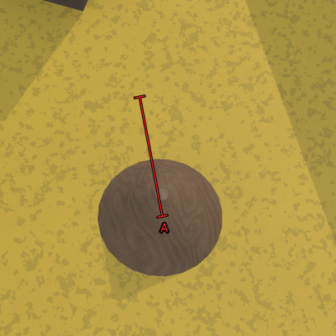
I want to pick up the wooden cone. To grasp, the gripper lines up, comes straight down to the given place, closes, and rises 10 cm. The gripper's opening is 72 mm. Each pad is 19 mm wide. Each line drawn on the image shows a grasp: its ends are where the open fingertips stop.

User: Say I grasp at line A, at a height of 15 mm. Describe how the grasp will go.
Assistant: A finger hits the wooden cone on the way in.
